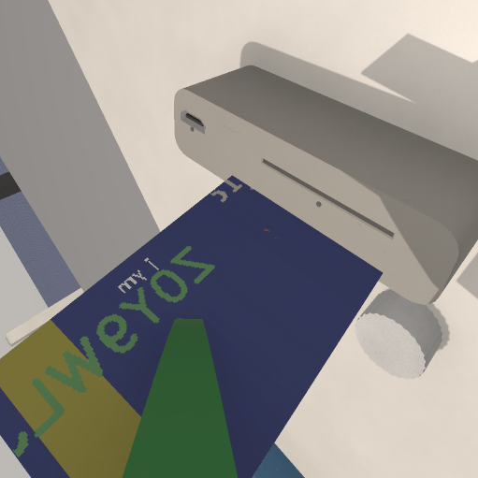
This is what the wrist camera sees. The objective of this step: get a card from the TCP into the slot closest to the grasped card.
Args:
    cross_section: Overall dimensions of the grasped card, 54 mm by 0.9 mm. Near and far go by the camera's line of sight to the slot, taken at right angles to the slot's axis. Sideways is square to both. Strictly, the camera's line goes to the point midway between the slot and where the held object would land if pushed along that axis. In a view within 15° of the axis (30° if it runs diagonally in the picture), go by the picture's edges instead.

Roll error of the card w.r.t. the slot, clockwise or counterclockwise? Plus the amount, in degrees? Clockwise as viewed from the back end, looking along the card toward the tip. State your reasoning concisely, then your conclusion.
Across its tip, its midline runs from (235, 177) to (378, 270)
Matched to the slot, that would run from (235, 184) to (381, 264)
So it's rolled about 6° clockwise
=> Clockwise, 6 degrees
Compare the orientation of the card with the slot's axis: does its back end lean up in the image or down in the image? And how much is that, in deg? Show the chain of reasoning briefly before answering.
Tip at (301, 220)
50 mm back along its center line: (185, 343)
If it were straight, that would be at (172, 321)
The difference has a component of 26.0 px down in the image
At about 4.51 px/mm, that's 26.0 / 4.51 = 5.8 mm
Its back end leans asin(5.8 / 50) = 7° that way, so its tip points up in the image
=> Down, 7 degrees
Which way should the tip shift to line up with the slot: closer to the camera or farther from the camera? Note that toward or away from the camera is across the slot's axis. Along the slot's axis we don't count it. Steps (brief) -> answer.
Tip at (301, 220), slot at (321, 194)
Gap along the axis ≈ 23.2 mm
Pushed straight in, it lands at (341, 188)
Its miss has a component of 20.3 px closer to the camera
Scale that way ≈ 2.11 px/mm
Offset = 20.3 / 2.11 = 9.6 mm
=> Farther
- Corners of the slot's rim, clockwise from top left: (263, 159), (391, 233), (390, 237), (262, 163)
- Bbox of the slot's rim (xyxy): [262, 159, 391, 237]
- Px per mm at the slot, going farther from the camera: 2.0
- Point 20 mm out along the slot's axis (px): (286, 221)
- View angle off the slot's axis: 45 degrees
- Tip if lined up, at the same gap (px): (280, 225)
